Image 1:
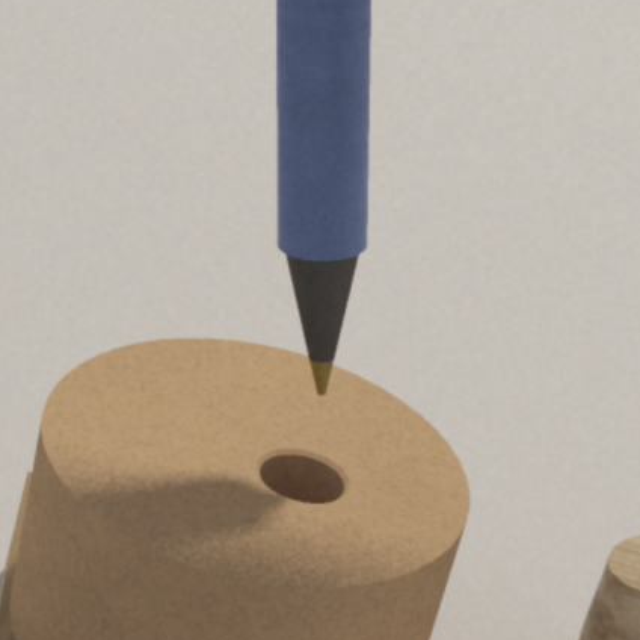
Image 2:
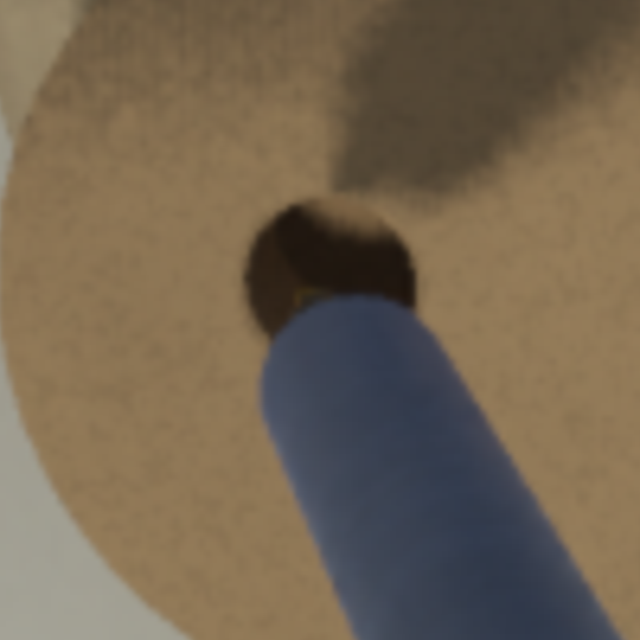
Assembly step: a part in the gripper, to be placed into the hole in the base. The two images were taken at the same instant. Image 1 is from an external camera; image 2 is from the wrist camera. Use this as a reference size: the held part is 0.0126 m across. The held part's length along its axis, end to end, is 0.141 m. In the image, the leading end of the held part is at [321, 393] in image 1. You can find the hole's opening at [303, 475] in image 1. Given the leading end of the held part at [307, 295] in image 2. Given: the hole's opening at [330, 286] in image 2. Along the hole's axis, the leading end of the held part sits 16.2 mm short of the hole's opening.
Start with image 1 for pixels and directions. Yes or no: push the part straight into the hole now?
No. Swing the part's rear end 13 degrees to the right and 5 degrees toward the viewer, pivoting on its leading end. Move the part 3.0 mm away from the viewer. Then slide it straight in.
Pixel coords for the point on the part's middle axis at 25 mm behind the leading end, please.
[322, 230]
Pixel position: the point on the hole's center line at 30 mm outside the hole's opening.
[347, 302]
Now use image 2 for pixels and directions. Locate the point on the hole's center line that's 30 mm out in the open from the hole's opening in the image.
[290, 386]
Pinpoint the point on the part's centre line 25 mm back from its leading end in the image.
[361, 401]
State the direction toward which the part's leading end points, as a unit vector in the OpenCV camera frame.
[-0.28, -0.45, 0.85]
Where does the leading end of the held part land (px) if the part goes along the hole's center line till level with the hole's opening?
[328, 246]
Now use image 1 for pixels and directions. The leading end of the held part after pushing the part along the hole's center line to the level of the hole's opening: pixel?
[297, 485]
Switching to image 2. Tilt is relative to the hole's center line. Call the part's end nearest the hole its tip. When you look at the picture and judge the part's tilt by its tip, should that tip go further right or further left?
The tip should go further right.
